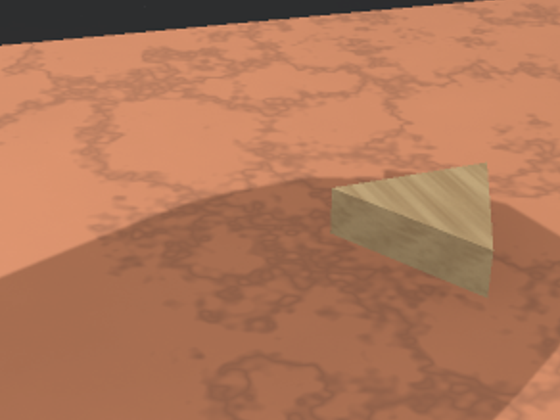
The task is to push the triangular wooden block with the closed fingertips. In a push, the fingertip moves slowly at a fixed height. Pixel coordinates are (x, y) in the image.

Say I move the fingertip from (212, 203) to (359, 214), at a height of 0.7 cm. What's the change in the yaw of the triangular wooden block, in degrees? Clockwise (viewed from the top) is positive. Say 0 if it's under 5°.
0
